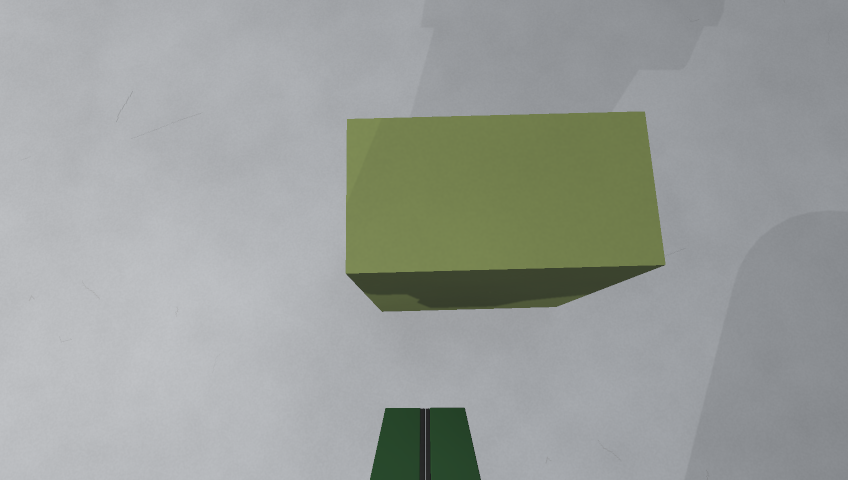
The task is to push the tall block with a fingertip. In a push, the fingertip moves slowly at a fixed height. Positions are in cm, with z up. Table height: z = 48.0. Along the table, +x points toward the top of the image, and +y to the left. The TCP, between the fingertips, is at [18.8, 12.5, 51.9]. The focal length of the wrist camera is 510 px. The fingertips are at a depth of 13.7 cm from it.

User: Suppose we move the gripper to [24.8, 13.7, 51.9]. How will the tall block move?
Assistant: It slides, and turns clockwise by about 45° (seen from above).

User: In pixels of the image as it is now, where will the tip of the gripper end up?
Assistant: [383, 222]

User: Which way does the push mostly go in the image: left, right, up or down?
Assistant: up

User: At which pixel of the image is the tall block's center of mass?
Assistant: [479, 237]

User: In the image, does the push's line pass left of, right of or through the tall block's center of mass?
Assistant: Left of it

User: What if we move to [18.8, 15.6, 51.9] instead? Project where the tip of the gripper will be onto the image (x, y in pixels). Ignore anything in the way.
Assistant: [310, 437]

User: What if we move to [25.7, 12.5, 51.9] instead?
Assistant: [425, 192]

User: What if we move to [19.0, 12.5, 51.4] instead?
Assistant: [425, 425]

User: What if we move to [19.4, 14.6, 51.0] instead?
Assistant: [352, 409]
